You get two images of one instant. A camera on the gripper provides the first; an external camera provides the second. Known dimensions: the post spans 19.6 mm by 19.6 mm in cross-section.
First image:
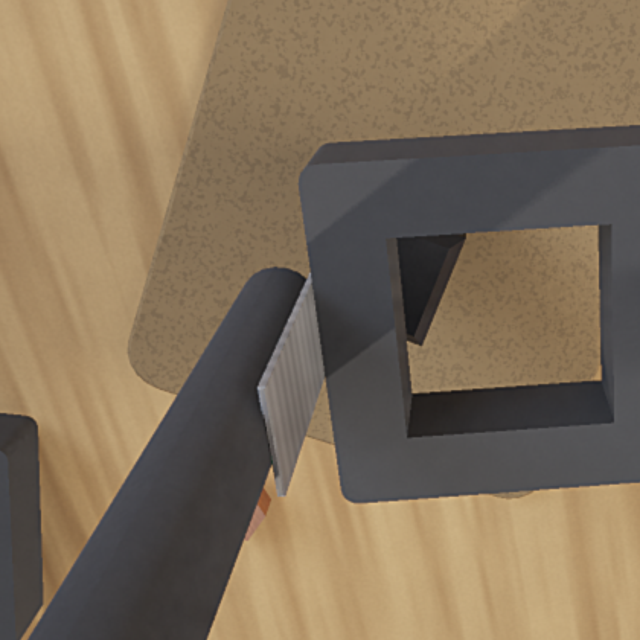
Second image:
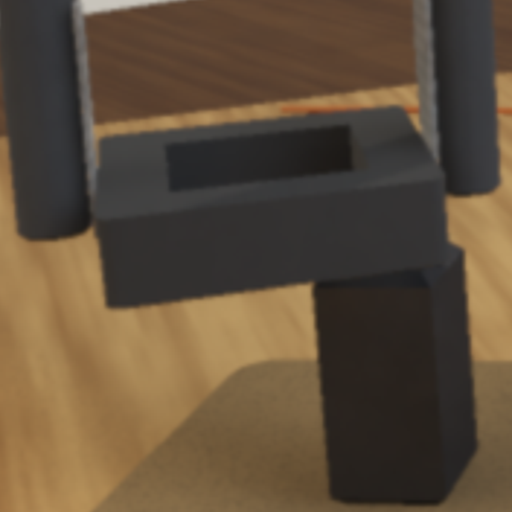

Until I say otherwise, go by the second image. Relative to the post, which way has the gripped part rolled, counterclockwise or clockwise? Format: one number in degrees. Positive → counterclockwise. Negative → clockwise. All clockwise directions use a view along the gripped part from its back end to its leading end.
+25

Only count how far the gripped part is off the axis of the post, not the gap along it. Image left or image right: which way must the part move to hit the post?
Image right

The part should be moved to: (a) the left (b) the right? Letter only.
b

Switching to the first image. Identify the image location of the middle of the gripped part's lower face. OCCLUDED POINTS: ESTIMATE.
(501, 298)

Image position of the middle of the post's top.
(383, 276)

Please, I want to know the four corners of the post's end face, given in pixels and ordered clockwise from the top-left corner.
(351, 212), (449, 248), (414, 336), (318, 303)

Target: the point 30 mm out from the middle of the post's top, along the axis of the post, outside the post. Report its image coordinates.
(363, 357)

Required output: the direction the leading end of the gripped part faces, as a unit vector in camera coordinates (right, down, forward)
[-0.07, -0.36, 0.93]

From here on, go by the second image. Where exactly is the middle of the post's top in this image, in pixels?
(389, 256)

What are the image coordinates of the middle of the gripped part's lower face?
(272, 239)

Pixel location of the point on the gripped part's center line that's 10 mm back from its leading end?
(267, 180)

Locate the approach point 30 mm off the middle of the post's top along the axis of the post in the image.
(375, 81)

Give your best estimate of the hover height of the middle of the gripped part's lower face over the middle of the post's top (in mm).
4.5

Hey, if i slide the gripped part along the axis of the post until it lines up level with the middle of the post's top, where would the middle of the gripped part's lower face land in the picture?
(275, 265)

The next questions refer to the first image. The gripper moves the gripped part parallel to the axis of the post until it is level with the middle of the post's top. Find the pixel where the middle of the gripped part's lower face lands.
(500, 288)
